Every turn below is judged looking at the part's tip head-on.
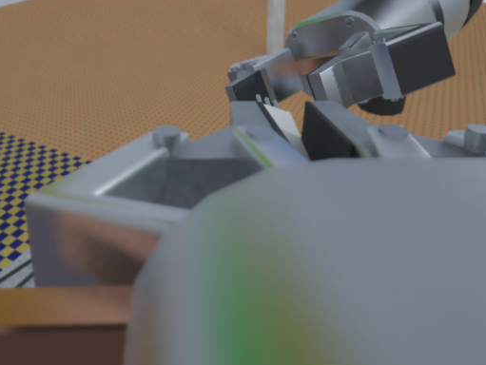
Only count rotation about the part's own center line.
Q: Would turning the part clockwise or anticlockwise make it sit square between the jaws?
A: clockwise
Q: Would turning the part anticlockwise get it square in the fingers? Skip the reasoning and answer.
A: no
